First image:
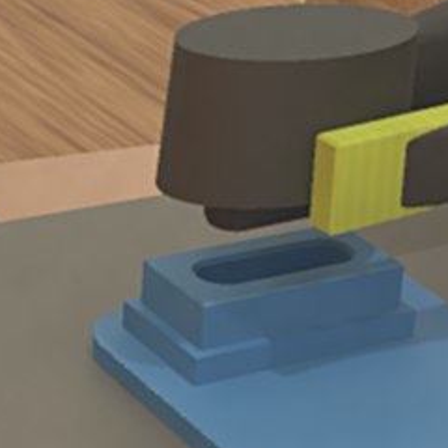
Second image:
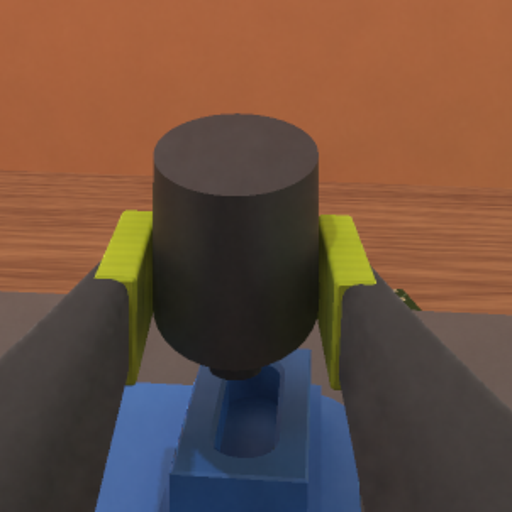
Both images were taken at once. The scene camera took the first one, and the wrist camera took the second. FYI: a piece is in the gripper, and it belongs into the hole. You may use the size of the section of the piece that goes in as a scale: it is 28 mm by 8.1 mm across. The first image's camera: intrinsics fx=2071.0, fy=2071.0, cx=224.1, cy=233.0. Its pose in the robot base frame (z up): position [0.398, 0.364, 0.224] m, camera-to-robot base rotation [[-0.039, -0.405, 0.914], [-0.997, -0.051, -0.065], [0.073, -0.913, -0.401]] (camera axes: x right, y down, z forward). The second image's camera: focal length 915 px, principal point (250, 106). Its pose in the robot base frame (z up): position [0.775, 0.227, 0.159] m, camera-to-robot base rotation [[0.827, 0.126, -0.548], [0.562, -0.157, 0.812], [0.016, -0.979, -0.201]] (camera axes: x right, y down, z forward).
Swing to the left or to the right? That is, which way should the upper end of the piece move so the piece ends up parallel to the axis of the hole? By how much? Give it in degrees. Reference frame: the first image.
1° left
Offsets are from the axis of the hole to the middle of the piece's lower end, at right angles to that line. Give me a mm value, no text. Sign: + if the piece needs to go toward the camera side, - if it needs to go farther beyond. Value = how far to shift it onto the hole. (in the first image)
-3.1
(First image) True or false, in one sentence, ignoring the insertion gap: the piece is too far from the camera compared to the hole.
False, it is not too far from the camera.
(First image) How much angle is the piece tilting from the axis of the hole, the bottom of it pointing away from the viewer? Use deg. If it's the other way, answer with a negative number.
0
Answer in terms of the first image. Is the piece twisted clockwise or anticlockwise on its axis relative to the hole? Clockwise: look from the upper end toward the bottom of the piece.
anticlockwise
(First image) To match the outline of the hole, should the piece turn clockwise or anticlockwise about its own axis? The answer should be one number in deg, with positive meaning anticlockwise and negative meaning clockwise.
-5
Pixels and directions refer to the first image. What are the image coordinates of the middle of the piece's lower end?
(278, 212)
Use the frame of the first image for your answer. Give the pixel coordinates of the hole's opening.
(275, 260)
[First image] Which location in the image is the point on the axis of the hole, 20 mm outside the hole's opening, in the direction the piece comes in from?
(285, 146)
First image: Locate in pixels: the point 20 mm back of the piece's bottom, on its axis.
(292, 93)
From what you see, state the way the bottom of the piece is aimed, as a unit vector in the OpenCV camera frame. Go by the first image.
[-0.10, 0.91, 0.40]
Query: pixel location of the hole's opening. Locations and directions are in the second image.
(249, 402)
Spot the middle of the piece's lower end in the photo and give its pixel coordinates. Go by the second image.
(236, 336)
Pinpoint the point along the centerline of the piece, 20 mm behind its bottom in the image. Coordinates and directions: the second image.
(236, 214)
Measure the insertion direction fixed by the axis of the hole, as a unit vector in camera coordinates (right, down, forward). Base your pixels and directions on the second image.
[-0.02, 0.98, 0.20]
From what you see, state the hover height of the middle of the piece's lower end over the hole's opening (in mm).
9.9
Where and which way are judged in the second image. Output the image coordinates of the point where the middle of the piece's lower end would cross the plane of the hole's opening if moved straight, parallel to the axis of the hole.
(235, 394)
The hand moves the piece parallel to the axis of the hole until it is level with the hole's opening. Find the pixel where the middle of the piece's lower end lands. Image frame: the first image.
(273, 268)
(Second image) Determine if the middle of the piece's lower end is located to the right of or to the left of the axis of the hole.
left
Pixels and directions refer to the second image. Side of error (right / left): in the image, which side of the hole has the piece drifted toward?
Left
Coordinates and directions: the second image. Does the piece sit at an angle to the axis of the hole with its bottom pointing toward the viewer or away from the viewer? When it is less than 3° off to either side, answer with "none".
none
